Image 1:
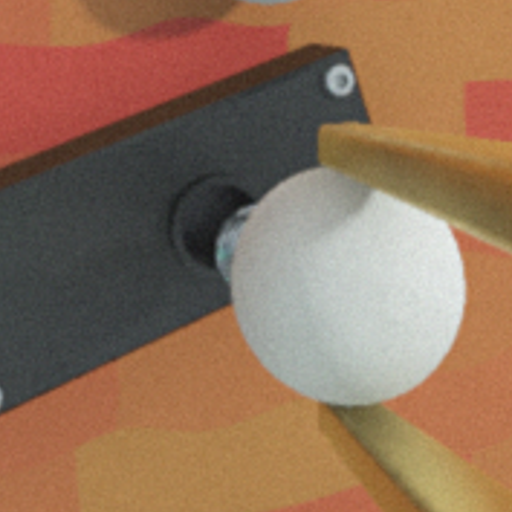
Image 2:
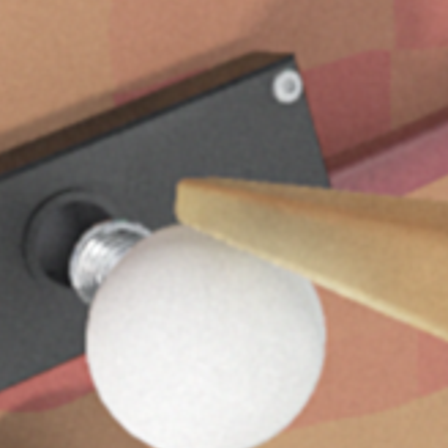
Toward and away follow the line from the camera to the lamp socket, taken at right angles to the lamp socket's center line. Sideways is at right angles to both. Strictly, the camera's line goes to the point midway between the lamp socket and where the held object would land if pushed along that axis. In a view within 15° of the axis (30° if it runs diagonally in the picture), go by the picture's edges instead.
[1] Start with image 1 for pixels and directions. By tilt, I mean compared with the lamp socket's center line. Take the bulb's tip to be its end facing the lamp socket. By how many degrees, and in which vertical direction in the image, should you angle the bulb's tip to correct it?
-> 7° up
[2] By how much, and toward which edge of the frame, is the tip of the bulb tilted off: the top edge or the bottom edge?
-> 7° toward the bottom edge
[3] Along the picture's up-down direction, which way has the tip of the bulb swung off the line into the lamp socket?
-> Downward
